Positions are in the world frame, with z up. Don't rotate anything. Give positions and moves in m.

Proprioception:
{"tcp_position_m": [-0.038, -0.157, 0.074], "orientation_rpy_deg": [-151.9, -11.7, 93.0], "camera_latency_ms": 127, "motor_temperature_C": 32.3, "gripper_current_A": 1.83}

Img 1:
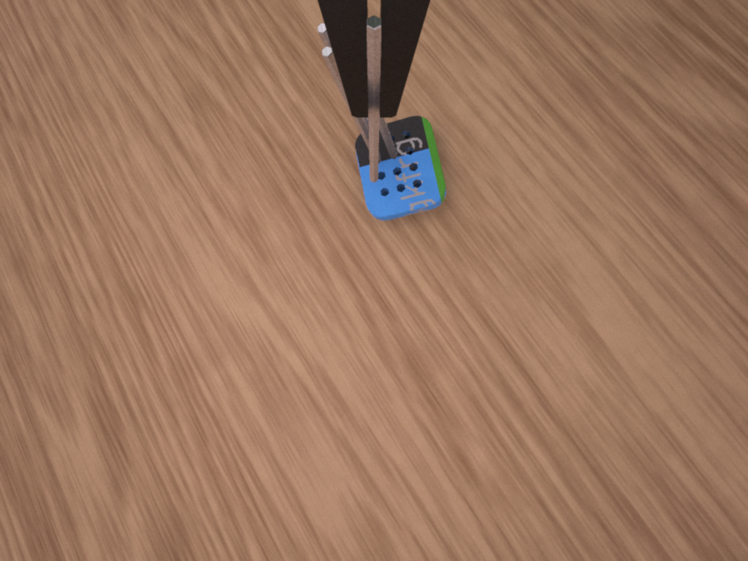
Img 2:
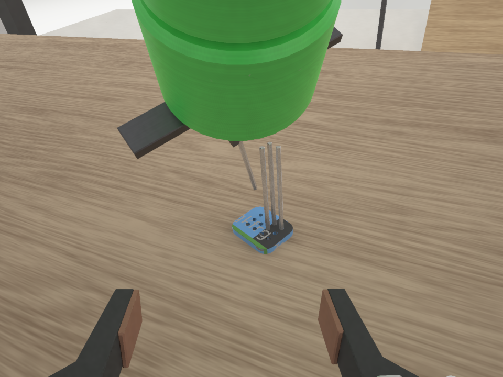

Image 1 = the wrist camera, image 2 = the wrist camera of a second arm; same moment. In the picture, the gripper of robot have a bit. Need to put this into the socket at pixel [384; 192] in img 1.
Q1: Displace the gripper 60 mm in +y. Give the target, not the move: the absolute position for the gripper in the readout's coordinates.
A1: [-0.038, -0.097, 0.074]

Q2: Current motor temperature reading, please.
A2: 32.3 C
